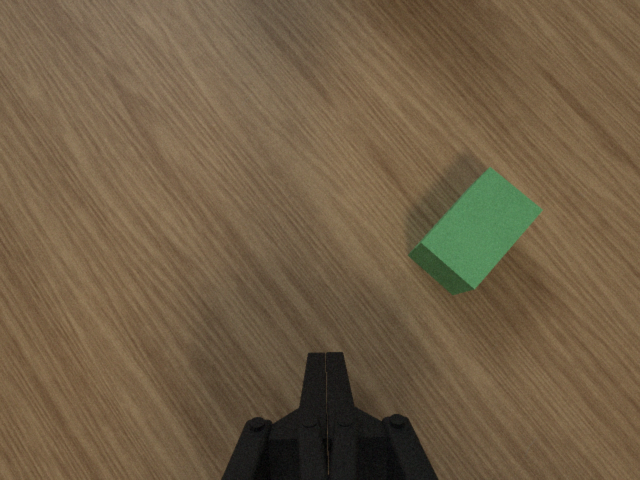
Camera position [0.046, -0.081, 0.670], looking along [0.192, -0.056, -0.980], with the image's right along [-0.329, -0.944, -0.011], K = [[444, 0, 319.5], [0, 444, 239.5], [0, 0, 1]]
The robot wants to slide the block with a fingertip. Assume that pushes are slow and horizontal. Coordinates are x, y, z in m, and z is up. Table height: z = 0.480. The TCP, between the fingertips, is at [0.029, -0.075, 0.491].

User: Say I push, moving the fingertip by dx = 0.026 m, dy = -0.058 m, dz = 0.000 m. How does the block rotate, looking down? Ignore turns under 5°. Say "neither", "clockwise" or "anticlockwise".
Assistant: neither
